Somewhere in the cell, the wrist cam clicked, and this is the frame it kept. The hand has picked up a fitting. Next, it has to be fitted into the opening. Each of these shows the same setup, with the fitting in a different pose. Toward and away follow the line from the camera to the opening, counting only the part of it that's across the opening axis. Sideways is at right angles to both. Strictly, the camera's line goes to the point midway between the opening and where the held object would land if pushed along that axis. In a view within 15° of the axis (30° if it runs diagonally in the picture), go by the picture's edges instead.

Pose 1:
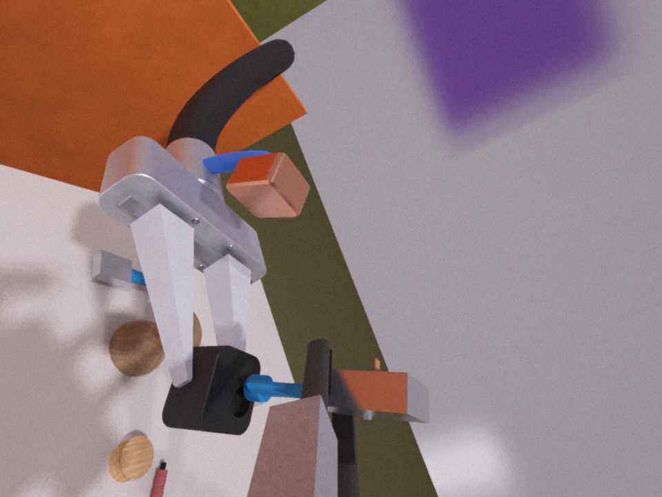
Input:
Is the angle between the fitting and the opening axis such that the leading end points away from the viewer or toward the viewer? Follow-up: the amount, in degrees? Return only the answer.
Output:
2° away

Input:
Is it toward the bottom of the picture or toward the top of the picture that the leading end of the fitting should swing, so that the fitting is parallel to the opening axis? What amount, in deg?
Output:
2° down
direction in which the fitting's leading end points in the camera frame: [-0.89, 0.13, 0.44]
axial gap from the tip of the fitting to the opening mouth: 4.0 mm

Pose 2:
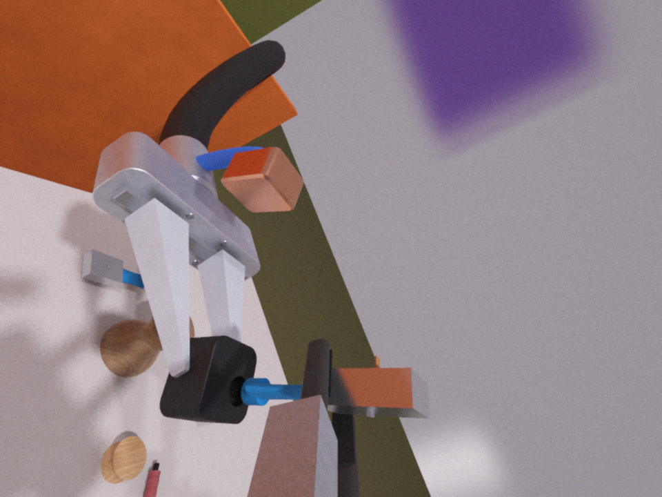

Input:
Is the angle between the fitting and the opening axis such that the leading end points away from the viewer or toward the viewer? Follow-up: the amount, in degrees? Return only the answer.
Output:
0°

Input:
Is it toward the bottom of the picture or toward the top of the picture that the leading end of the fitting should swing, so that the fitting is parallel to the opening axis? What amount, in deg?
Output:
0°
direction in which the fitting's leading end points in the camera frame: [-0.91, 0.15, 0.38]
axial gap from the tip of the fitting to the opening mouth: 6.4 mm

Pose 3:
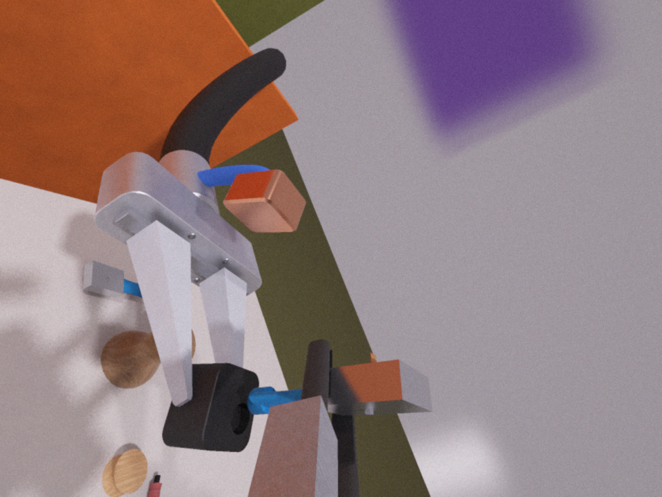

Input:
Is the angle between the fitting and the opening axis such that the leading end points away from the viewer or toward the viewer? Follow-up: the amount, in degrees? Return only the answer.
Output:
7° away

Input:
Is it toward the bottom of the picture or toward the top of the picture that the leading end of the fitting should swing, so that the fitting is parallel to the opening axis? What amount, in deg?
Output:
4° up
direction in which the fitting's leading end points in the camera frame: [-0.85, 0.27, 0.45]
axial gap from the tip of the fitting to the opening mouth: 7.3 mm

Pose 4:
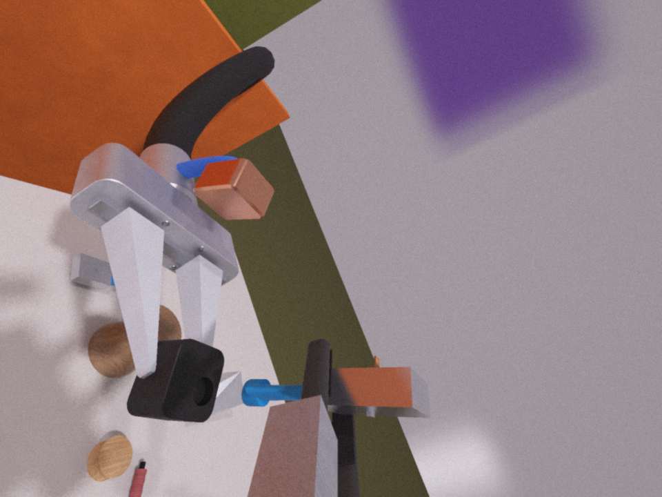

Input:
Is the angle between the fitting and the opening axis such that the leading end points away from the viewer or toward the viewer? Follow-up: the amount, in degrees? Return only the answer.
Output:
0°

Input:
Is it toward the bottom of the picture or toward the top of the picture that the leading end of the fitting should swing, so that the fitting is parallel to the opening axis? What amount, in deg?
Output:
0°
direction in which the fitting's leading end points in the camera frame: [-0.91, 0.16, 0.39]
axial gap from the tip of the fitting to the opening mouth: 29.0 mm

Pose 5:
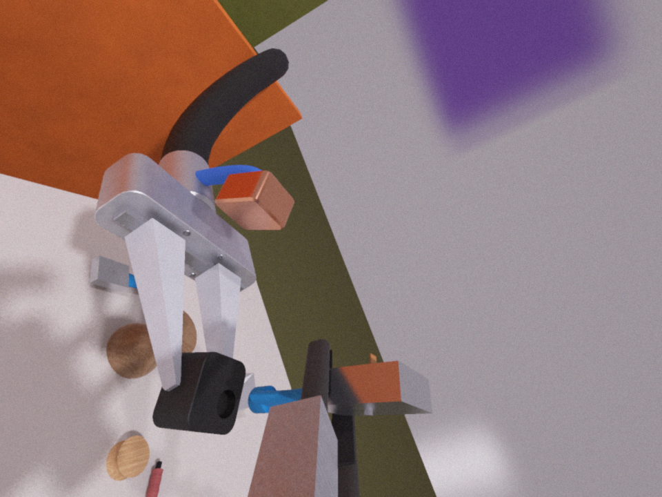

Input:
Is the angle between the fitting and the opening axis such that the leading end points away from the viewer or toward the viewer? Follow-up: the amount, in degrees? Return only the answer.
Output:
7° away

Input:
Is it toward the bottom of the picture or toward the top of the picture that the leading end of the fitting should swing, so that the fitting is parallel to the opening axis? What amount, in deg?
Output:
5° up
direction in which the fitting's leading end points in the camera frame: [-0.85, 0.27, 0.46]
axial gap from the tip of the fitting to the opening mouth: 20.9 mm

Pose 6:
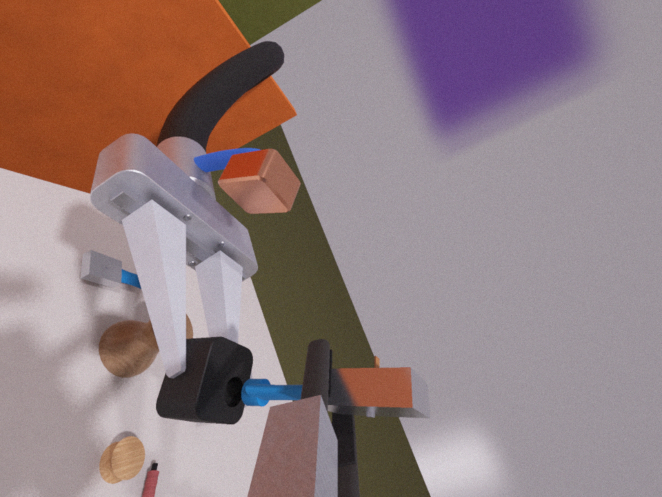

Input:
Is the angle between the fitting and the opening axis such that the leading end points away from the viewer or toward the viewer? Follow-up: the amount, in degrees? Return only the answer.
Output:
0°

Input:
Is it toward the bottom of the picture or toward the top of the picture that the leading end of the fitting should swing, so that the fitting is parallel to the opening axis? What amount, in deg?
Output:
0°
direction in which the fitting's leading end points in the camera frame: [-0.91, 0.16, 0.39]
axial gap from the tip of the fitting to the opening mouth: 8.9 mm

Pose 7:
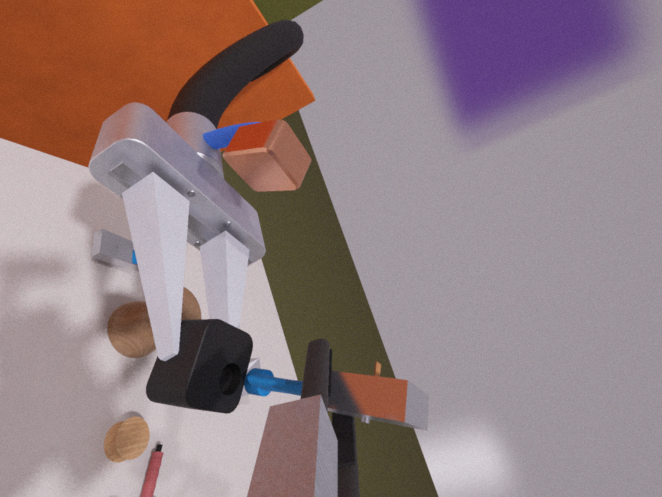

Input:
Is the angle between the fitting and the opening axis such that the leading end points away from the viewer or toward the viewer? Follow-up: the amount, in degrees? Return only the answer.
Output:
2° away

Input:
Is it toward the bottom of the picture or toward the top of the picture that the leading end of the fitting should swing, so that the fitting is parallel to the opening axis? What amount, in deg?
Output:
3° down
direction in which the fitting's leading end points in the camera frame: [-0.88, 0.07, 0.48]
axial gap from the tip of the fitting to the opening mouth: 0.5 mm

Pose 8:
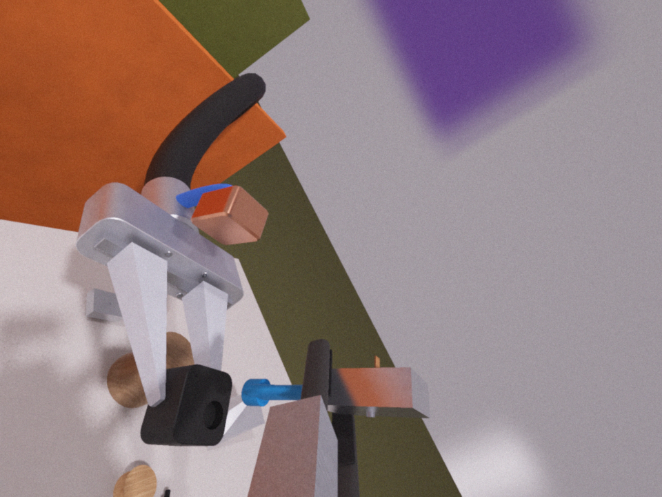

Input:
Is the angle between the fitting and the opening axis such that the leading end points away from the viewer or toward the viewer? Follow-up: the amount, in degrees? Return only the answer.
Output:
4° toward

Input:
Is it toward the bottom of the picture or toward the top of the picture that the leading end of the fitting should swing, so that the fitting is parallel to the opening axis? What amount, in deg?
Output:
5° down
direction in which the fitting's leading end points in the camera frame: [-0.91, 0.16, 0.39]
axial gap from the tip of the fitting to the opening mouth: 31.4 mm
